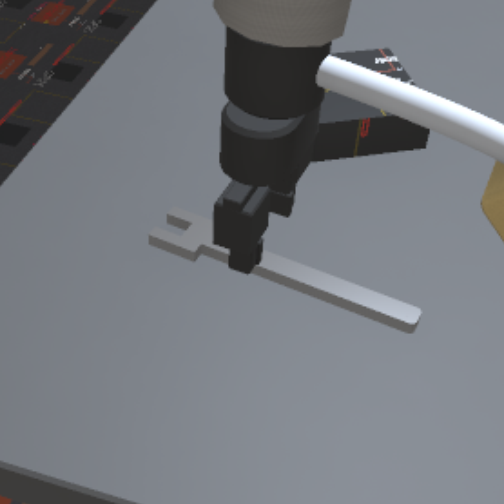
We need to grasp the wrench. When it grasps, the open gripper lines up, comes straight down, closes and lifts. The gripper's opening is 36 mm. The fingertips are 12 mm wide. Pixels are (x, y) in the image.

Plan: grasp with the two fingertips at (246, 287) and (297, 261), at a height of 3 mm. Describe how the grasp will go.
It's held firmly, and lifts cleanly.
